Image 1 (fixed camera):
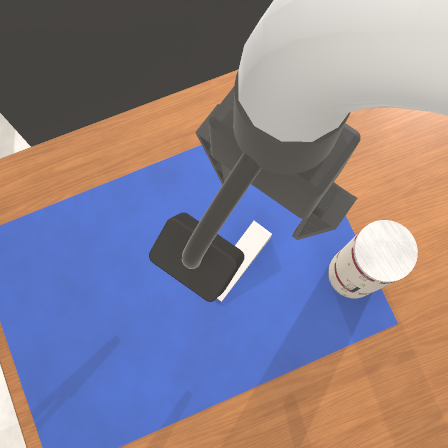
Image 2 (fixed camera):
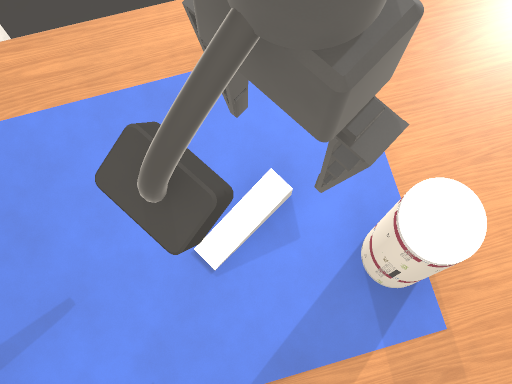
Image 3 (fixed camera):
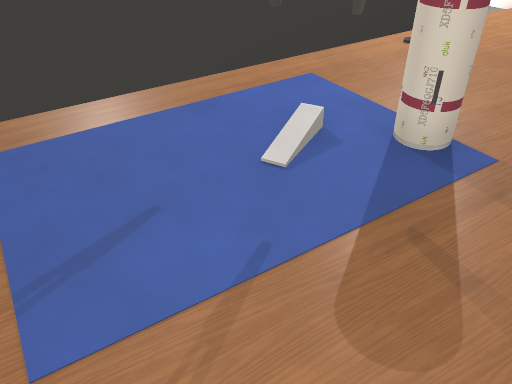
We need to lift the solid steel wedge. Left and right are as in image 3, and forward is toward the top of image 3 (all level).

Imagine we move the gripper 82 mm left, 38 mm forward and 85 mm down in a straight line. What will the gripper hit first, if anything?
Nothing
